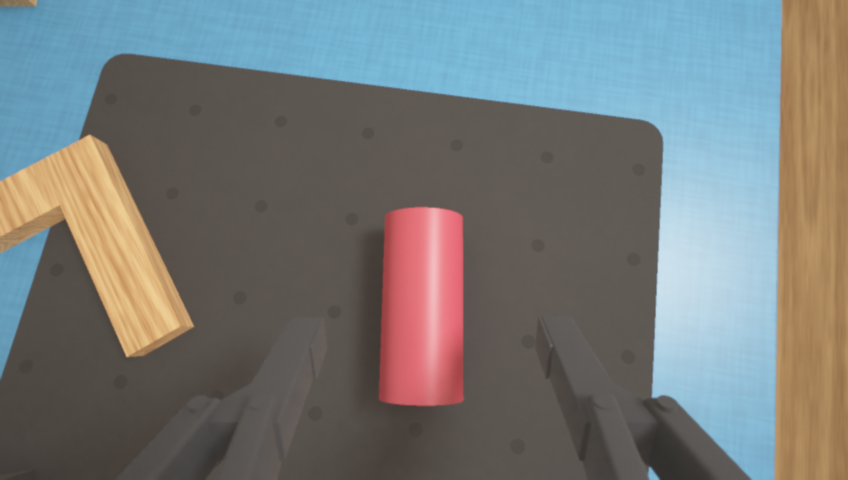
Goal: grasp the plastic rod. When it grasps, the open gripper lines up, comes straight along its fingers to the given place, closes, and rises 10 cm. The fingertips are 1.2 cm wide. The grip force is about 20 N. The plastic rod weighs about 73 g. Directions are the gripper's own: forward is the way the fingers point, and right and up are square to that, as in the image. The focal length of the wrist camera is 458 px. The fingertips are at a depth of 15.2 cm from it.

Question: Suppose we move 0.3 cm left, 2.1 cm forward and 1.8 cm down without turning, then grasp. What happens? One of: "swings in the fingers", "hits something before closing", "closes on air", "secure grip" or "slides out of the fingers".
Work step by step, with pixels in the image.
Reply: Open fingertips: (332, 339) and (512, 339)
Their height above the table: 4.1 cm
Way in: clear.
Between the pads: nothing. They close 0.2 cm short of it.
Answer: closes on air
